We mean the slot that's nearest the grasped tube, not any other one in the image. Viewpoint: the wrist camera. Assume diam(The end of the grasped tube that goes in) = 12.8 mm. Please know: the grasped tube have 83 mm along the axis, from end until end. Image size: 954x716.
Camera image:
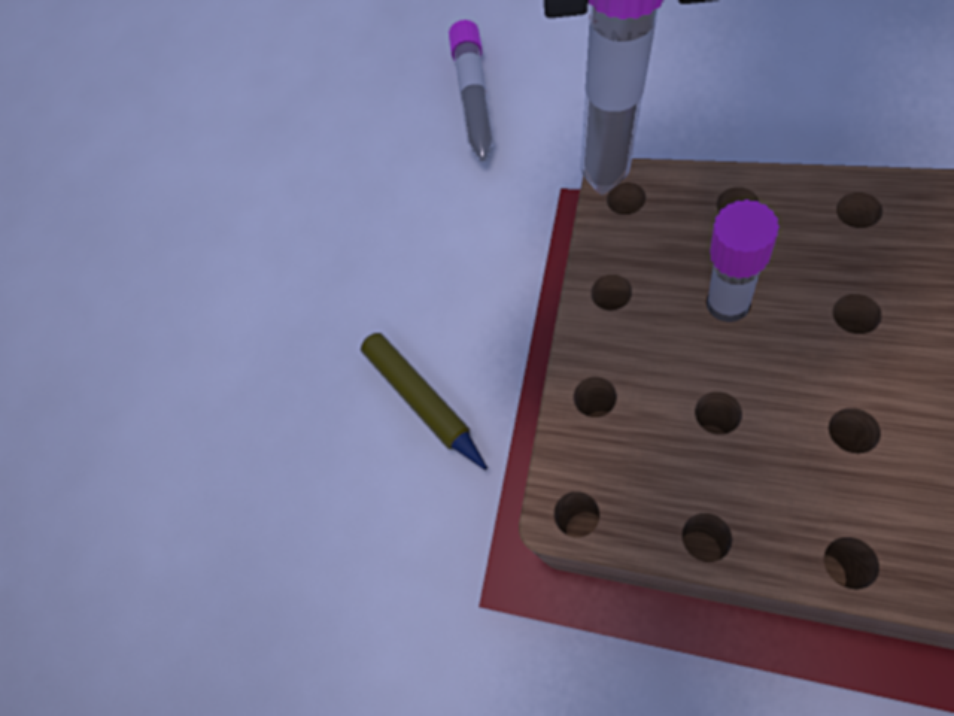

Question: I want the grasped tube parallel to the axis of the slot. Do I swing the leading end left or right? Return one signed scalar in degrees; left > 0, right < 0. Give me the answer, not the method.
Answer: -7
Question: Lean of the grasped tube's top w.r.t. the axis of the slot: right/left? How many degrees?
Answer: 7° right
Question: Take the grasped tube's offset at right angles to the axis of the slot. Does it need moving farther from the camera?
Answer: No.
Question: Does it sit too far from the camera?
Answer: Yes.
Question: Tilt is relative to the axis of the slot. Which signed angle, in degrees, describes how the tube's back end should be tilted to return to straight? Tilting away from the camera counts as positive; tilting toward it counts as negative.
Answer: +3°
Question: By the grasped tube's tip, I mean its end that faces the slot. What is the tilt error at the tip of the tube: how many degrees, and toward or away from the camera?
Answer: 3° away from the camera
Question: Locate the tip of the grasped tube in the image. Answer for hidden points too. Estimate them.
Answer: (602, 189)
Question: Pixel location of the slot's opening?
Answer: (611, 292)
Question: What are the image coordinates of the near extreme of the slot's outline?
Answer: (613, 310)
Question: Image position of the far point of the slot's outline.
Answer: (609, 274)
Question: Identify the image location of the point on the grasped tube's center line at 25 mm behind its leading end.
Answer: (609, 132)
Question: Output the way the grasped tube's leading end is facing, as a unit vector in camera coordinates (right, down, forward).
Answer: [0.10, 0.35, 0.93]
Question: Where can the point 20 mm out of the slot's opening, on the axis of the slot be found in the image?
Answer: (608, 263)
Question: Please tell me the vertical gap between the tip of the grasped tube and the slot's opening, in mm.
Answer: 51.0
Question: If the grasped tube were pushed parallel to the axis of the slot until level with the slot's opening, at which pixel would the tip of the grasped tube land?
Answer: (611, 277)
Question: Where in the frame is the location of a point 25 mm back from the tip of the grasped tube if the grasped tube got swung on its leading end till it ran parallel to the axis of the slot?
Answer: (596, 129)
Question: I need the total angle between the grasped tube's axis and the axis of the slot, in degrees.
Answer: 7
